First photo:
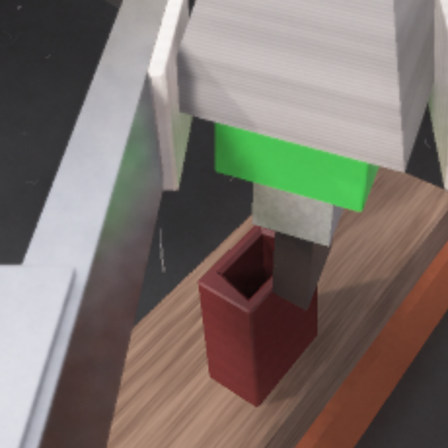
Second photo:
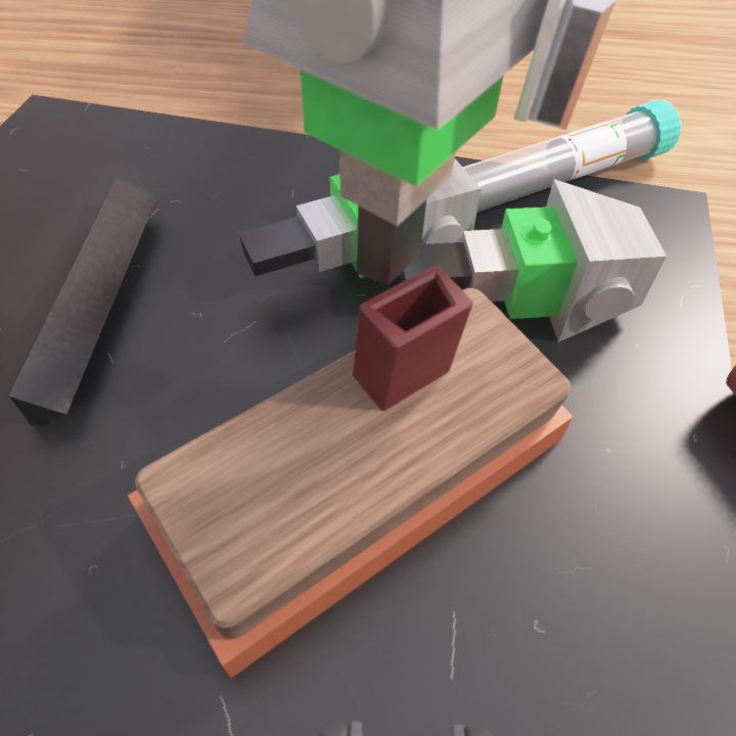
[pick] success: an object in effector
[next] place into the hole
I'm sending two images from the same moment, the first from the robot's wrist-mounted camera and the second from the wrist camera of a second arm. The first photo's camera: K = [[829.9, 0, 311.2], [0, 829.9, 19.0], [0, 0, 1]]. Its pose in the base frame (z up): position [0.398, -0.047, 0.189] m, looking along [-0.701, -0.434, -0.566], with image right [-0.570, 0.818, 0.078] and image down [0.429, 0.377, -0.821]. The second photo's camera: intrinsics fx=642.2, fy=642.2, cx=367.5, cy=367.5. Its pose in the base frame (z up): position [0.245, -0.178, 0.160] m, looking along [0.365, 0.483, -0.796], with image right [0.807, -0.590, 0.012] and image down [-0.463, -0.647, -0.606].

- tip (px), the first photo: (301, 274)
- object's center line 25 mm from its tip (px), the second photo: (398, 166)
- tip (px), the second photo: (391, 262)
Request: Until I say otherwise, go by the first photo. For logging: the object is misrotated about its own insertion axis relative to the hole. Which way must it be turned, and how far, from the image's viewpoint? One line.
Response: clockwise 17 degrees
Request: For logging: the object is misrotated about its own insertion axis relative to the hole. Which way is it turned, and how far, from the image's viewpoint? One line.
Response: counterclockwise 17 degrees
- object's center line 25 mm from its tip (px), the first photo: (309, 178)
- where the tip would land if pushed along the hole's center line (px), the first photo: (301, 284)
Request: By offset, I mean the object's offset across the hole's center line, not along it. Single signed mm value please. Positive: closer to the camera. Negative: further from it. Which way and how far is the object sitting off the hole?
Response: 6.9
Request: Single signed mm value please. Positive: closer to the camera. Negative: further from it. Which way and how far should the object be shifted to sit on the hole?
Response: -6.9
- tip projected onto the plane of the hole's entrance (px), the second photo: (389, 271)
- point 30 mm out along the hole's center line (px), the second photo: (441, 199)
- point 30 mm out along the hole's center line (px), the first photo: (250, 139)
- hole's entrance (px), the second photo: (417, 303)
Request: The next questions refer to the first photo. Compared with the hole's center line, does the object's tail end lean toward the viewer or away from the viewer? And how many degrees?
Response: 3 deg toward
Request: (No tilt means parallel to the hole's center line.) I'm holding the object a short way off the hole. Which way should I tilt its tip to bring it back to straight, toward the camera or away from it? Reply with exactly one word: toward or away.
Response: toward
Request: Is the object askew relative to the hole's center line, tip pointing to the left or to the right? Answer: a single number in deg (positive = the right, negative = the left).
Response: -4
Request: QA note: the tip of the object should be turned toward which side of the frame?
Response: Right
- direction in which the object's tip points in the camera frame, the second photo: [-0.02, 0.59, 0.81]
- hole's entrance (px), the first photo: (258, 259)
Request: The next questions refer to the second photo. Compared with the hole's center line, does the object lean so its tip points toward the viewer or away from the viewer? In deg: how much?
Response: 4 deg toward
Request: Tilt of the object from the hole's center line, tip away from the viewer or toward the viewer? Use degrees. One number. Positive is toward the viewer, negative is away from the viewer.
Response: +4
